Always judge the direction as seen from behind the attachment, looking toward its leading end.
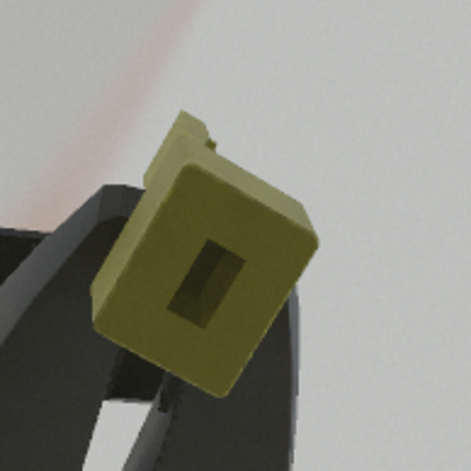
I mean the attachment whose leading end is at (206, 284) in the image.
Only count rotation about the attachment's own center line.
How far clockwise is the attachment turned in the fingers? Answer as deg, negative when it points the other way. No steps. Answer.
-17
